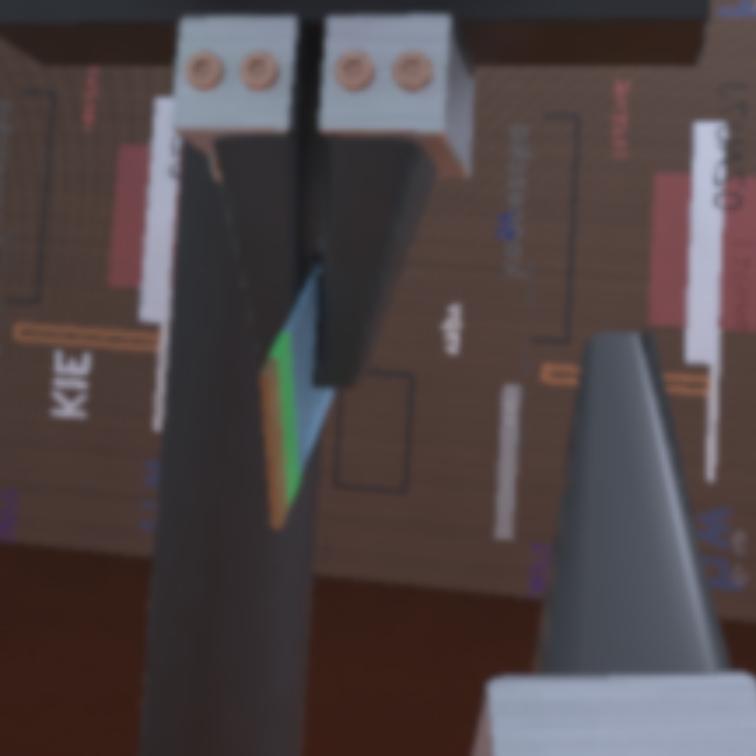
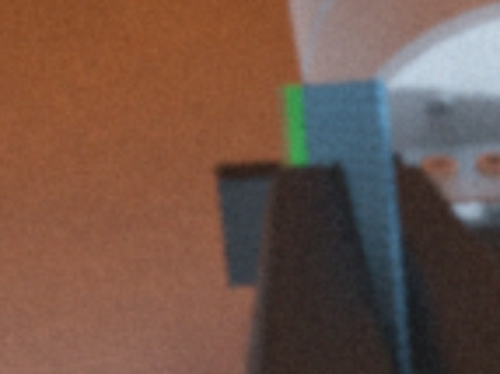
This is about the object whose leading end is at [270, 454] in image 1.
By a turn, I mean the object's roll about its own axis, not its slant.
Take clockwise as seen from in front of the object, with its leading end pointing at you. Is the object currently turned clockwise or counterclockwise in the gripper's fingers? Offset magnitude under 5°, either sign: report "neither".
neither
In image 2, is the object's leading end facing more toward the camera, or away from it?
away
